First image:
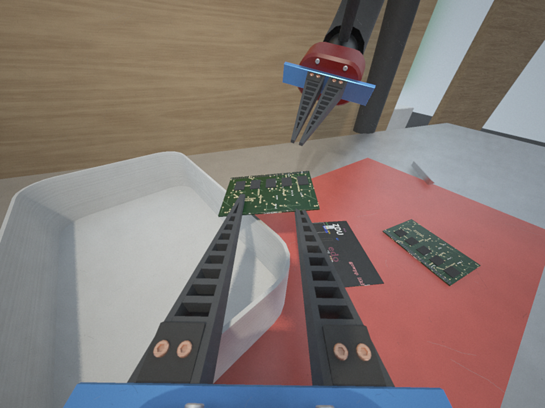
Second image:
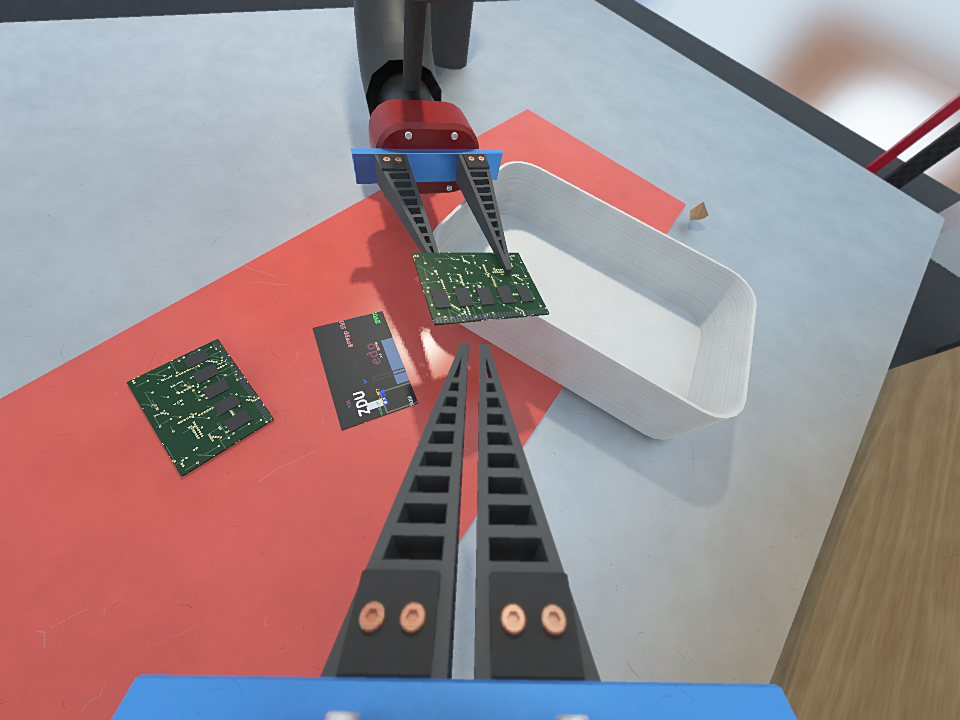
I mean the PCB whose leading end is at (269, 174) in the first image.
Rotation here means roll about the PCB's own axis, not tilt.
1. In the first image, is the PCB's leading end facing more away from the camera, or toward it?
away
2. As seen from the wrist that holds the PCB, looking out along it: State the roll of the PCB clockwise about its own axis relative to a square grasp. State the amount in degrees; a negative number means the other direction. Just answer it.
-7
